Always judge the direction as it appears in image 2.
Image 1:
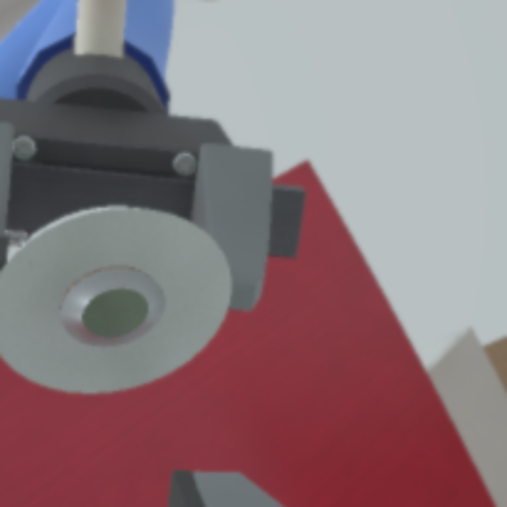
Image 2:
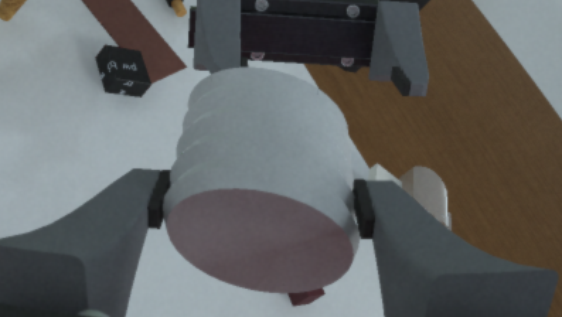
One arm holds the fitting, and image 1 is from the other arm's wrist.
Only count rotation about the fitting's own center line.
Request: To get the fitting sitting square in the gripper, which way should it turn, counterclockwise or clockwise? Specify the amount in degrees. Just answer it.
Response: Counterclockwise, 20 degrees
